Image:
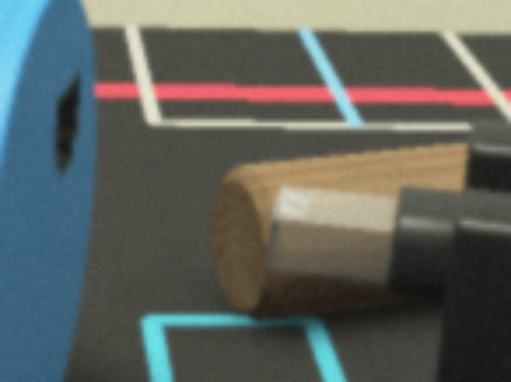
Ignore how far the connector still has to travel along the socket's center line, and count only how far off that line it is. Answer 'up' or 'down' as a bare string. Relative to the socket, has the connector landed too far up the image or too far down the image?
down
